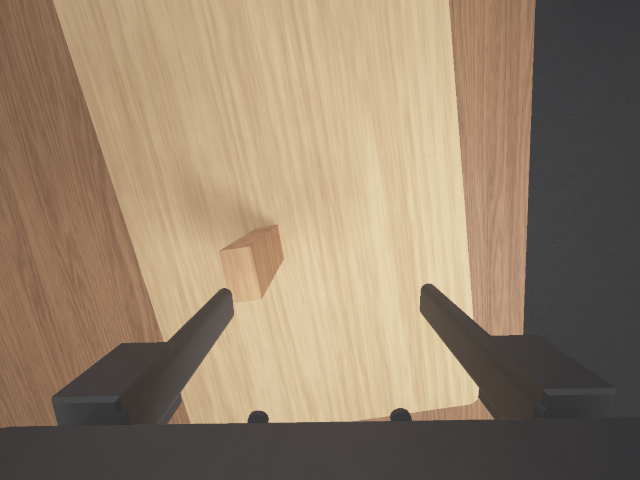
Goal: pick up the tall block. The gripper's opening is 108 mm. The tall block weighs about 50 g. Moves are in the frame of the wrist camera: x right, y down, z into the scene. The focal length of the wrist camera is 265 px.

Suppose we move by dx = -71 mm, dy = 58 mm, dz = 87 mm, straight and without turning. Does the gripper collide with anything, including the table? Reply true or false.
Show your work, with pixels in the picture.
Path of the gripper's tip: (326, 301) to (246, 342)
Height above the table: 126 mm to 52 mm
Nothing is in the way.
Answer: false
